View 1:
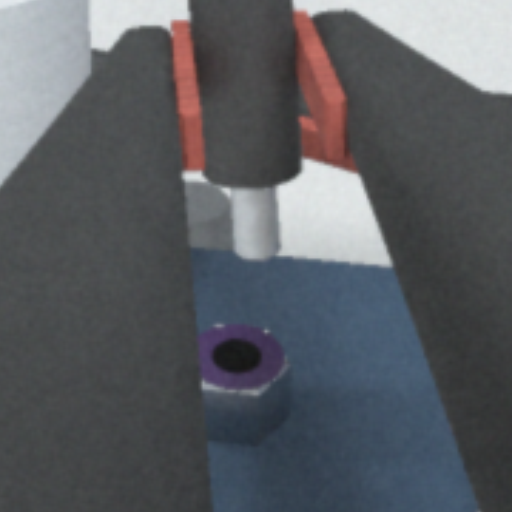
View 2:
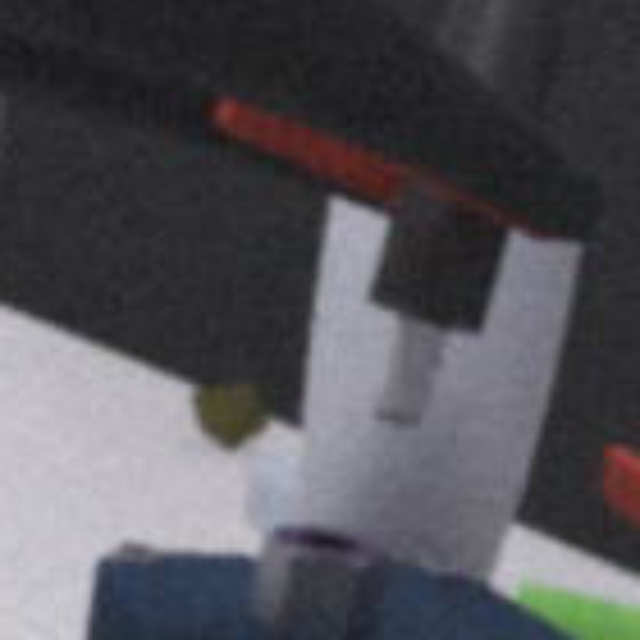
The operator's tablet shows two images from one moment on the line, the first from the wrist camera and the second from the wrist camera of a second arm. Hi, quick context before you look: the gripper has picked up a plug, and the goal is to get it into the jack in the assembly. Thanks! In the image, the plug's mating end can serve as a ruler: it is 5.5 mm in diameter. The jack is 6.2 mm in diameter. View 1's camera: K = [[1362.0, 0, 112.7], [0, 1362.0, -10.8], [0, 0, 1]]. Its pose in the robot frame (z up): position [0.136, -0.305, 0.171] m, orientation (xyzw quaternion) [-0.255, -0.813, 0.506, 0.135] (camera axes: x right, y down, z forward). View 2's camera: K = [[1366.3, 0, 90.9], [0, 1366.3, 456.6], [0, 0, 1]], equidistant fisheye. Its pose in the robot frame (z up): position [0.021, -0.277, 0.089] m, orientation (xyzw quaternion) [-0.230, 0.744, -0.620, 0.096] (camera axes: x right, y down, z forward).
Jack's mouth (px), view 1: [236, 356]
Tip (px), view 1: [258, 254]
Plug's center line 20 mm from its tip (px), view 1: [247, 96]
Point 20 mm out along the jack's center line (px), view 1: [237, 222]
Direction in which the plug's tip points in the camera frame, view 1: [0.09, 0.96, 0.25]
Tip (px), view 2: [391, 423]
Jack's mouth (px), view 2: [328, 542]
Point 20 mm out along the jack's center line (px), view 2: [364, 346]
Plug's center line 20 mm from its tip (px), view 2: [448, 230]
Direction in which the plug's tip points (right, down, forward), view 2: [-0.29, 0.95, 0.06]
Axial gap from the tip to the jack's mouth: 13.1 mm
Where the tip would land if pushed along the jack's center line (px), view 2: [367, 550]
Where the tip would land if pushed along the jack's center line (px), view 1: [257, 339]

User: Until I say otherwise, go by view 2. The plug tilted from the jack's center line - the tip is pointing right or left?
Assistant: Left

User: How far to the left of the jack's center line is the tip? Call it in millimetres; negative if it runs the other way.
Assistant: -4.0

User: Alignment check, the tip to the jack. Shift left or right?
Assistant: Left

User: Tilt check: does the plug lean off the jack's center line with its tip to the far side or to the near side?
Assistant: Near side

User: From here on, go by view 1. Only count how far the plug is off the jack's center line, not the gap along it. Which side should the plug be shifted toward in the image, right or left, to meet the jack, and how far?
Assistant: Left, 2.5 mm
